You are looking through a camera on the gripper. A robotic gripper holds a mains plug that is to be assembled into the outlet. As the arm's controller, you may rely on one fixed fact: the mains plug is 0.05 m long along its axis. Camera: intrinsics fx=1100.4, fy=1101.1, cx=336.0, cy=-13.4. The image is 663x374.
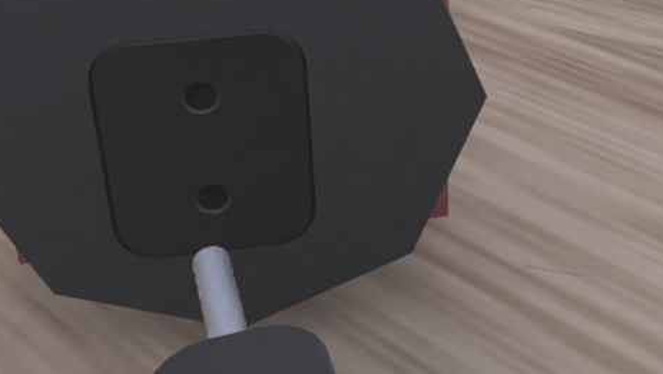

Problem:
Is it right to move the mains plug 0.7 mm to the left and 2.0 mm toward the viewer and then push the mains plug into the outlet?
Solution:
Not yet. That move goes the wrong way. Tilt the mains plug's back end 8° to the left and 3° toward the viewer, pivoting on its tip. Shift the mains plug 0.7 mm to the left and 2.0 mm away from the viewer. Then slide it straight in.
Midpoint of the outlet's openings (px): (207, 149)
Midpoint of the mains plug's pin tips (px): (217, 314)
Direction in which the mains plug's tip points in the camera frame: [-0.26, -0.48, 0.84]
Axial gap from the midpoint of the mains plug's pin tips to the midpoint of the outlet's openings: 37.9 mm
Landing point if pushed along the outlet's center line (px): (211, 138)
